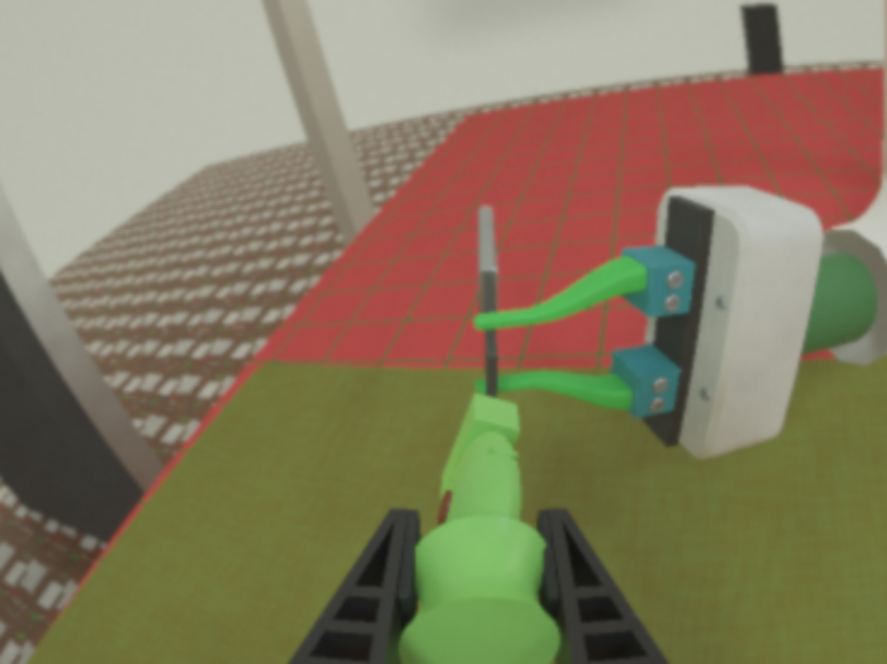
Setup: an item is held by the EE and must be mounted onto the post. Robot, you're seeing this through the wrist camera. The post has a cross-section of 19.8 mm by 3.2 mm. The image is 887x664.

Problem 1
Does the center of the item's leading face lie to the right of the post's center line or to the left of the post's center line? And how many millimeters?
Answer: Left, 3.9 mm

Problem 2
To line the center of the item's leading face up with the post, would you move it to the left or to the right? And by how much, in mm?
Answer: Right, 3.9 mm

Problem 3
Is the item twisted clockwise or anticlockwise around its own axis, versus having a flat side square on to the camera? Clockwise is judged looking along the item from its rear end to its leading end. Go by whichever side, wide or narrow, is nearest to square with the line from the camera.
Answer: Clockwise

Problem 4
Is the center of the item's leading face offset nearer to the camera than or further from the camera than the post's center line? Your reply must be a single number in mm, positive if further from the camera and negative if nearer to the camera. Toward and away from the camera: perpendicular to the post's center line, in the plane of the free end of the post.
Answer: 2.8

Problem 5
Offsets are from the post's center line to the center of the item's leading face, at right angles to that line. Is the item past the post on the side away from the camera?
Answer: Yes

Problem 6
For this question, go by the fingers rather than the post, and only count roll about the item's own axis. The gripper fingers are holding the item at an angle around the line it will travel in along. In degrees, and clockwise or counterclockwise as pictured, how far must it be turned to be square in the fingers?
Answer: 18.3 degrees, counterclockwise

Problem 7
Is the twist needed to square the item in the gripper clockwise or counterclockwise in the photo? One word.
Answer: counterclockwise

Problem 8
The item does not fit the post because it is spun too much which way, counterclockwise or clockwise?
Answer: clockwise

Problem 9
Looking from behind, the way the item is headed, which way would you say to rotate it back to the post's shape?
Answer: Counterclockwise.

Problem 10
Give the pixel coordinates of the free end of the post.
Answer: (491, 383)

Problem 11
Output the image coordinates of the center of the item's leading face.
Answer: (478, 441)

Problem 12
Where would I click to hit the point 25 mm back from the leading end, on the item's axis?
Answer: (478, 508)

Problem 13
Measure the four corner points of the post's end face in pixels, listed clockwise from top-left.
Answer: (487, 354), (496, 354), (495, 411), (487, 411)

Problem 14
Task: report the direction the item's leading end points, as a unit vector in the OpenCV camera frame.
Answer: [0.00, -0.33, 0.94]

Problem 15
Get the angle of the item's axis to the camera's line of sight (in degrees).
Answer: 36.2°

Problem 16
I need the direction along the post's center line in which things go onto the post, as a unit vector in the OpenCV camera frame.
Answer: [0.00, -0.33, 0.94]

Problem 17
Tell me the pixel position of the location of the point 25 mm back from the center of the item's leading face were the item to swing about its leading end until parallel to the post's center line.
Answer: (478, 508)

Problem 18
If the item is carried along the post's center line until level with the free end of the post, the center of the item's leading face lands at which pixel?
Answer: (478, 392)
